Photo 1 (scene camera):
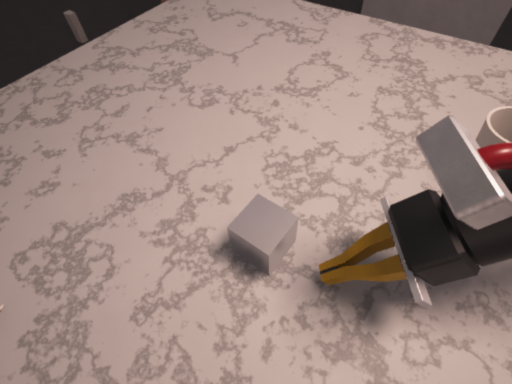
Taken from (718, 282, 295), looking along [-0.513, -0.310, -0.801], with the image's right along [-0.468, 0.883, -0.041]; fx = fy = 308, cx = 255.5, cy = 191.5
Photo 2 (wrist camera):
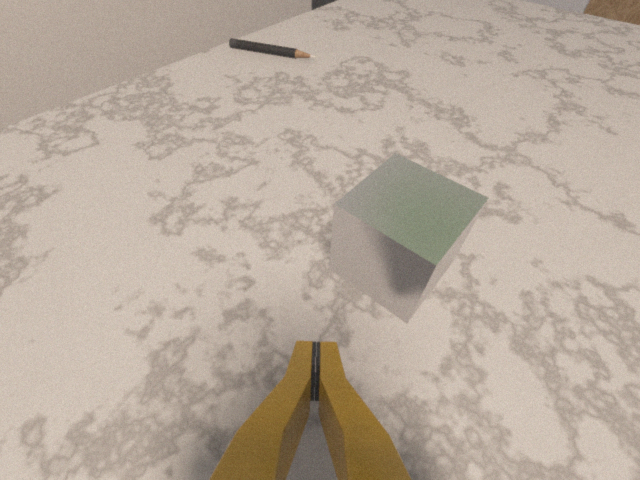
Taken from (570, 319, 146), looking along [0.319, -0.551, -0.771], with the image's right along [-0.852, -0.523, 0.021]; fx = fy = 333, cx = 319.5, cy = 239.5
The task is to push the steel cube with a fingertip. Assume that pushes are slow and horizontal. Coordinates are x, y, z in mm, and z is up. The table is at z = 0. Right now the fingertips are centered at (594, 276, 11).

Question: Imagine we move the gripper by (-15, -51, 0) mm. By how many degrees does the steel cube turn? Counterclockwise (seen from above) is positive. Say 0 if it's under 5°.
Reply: 20

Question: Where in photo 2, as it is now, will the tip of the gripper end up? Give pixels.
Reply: (398, 284)

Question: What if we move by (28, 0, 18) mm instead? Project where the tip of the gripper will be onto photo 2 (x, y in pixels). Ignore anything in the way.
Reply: (256, 303)

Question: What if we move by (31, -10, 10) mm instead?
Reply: (267, 290)

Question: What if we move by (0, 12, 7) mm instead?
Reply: (298, 378)

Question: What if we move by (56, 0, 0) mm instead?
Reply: (212, 293)
